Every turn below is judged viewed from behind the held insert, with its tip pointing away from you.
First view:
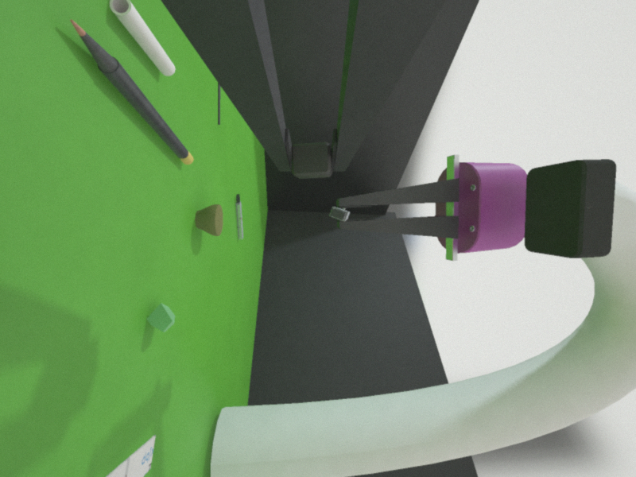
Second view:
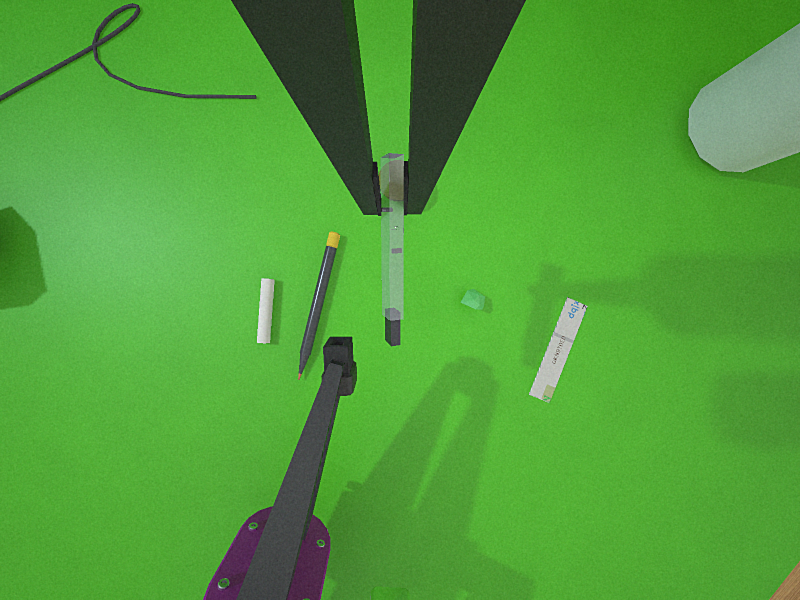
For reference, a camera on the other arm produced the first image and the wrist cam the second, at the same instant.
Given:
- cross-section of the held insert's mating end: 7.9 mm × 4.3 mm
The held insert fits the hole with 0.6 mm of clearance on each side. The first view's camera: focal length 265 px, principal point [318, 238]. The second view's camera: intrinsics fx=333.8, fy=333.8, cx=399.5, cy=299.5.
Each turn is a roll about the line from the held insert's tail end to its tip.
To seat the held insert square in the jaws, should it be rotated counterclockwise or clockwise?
Clockwise
